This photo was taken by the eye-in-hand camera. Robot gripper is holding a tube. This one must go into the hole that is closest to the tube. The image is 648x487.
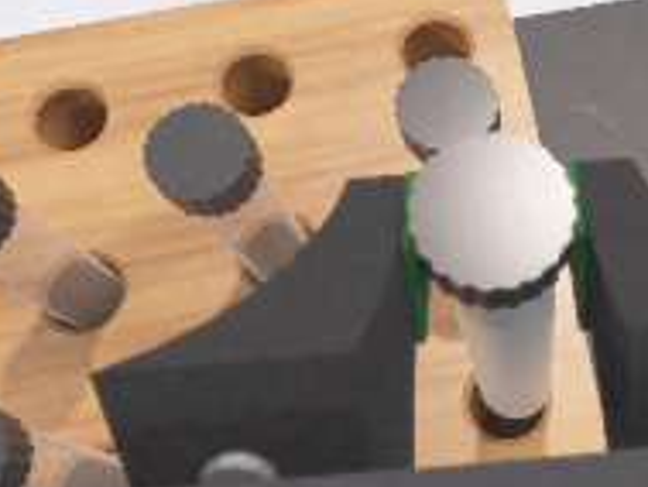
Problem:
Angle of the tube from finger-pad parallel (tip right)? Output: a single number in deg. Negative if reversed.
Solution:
0
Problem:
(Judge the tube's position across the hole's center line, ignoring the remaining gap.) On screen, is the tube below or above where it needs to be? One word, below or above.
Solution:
above
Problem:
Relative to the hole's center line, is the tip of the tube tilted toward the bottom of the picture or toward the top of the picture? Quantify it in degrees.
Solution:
0°
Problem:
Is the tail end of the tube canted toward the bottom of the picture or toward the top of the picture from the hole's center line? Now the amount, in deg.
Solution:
0°
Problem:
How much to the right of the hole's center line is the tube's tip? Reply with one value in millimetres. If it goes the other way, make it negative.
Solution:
2
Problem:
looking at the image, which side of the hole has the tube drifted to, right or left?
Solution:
right
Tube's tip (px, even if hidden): (516, 383)
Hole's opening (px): (507, 400)
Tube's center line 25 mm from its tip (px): (512, 356)
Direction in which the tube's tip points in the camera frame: [-0.02, 0.31, 0.95]
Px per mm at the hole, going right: 5.2
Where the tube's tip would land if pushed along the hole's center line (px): (517, 393)
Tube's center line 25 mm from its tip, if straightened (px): (512, 356)
